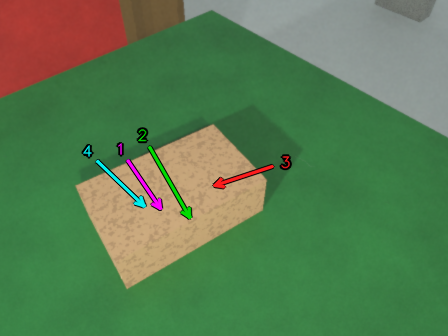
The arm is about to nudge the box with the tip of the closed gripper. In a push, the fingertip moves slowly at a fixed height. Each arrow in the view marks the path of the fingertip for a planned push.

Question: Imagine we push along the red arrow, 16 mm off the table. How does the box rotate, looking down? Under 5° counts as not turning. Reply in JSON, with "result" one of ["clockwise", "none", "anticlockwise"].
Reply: {"result": "none"}
